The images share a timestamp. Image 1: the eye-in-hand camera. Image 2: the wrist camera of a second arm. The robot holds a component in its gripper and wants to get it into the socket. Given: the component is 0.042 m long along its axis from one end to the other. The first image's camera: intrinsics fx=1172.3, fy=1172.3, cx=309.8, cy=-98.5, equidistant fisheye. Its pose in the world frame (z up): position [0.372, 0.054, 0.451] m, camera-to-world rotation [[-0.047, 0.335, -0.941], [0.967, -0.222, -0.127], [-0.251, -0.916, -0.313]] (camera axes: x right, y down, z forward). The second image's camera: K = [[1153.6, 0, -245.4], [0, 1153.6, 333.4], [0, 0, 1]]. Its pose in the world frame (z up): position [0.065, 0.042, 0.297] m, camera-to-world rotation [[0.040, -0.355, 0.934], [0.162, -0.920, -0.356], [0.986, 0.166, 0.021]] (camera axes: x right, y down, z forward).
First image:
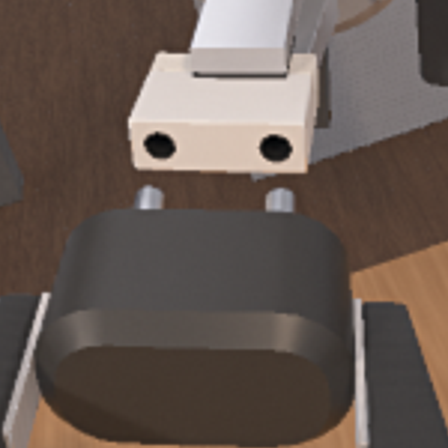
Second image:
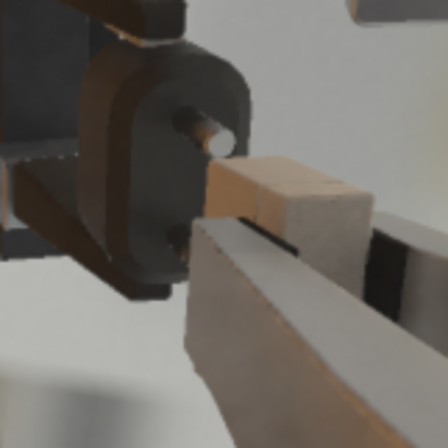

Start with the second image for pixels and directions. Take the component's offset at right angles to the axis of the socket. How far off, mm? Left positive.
-4 mm

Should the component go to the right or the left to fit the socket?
It should go to the left.

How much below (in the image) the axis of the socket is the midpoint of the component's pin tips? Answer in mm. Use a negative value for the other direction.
-3

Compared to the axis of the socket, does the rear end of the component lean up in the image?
yes

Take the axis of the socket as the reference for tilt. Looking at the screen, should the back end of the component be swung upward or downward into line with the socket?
downward

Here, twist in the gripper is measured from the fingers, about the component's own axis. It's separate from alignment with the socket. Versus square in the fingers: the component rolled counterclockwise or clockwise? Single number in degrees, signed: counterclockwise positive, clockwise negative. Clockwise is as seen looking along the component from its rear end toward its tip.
0

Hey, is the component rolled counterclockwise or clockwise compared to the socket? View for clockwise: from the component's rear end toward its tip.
clockwise

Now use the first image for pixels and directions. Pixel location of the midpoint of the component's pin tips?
(215, 198)

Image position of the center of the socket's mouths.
(217, 147)

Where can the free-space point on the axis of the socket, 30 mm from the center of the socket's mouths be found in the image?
(184, 259)

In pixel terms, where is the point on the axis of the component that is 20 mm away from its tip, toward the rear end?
(205, 283)

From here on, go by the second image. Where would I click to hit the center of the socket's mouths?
(237, 267)

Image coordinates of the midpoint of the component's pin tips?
(216, 208)

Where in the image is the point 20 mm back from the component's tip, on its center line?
(174, 171)

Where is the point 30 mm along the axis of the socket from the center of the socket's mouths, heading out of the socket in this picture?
(167, 215)

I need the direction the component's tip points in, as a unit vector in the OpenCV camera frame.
[-0.03, 0.40, -0.92]

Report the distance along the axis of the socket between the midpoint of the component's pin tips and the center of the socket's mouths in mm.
20 mm

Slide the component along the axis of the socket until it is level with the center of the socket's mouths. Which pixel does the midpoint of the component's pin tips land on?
(270, 241)

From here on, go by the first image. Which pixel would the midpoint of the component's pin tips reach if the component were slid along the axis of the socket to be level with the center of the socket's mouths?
(235, 127)

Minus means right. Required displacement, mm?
2 mm

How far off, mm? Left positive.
-2 mm
